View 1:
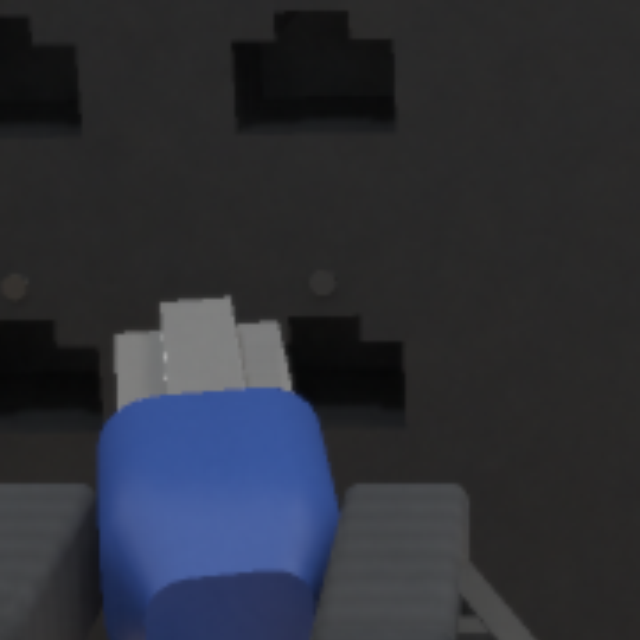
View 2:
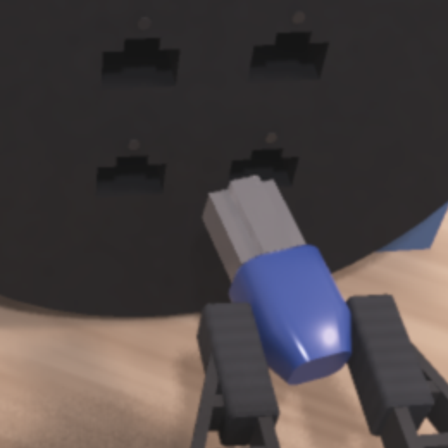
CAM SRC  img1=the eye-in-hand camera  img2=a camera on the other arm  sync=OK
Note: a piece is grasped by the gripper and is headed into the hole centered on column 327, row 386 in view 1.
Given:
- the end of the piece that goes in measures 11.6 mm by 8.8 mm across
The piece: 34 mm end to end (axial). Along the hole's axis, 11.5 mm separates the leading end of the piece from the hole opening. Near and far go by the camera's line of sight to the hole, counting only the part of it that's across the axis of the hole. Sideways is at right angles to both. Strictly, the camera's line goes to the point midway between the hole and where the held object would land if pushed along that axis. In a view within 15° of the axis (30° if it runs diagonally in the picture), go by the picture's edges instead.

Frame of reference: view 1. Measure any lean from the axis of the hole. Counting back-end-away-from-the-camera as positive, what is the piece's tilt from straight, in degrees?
3.6 degrees
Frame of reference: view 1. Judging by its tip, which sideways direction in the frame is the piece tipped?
Left
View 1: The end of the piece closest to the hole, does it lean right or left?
It leans left.
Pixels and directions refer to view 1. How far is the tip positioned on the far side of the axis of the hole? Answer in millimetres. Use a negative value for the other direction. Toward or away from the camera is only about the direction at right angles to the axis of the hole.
-2.1
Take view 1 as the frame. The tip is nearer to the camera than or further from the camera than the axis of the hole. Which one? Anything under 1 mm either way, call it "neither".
nearer
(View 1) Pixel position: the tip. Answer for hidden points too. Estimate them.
(199, 366)
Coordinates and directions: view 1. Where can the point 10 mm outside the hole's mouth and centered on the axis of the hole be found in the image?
(313, 431)
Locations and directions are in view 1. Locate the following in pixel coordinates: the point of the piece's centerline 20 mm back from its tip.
(216, 511)
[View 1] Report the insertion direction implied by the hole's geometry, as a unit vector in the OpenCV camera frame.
[0.00, -0.25, 0.97]
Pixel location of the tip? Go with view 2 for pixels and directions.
(236, 197)
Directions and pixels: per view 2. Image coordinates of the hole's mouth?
(262, 173)
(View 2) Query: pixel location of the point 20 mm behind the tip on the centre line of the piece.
(284, 295)
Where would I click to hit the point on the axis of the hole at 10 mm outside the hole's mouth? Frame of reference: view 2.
(274, 213)
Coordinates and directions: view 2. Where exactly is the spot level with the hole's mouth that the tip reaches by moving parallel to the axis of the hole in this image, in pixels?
(223, 152)
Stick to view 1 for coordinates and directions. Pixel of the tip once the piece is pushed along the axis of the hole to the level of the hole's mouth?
(223, 319)
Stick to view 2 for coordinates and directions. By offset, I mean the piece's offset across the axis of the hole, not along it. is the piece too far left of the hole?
yes
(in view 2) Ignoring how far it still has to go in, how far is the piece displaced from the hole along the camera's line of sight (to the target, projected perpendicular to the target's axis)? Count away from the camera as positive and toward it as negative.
-8.2 mm
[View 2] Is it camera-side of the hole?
Yes.
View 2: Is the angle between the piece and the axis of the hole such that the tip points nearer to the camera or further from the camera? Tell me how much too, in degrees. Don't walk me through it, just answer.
12.8° nearer
